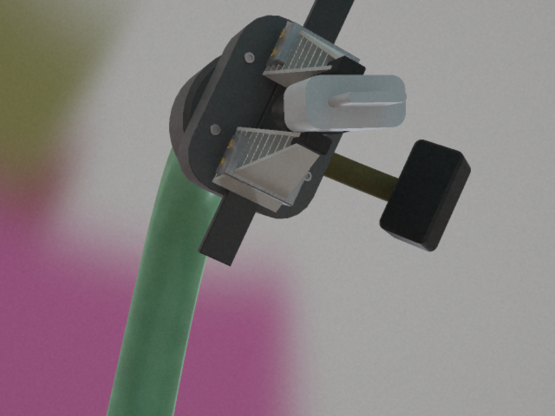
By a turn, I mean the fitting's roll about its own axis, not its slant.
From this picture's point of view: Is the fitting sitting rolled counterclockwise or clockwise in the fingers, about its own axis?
counterclockwise
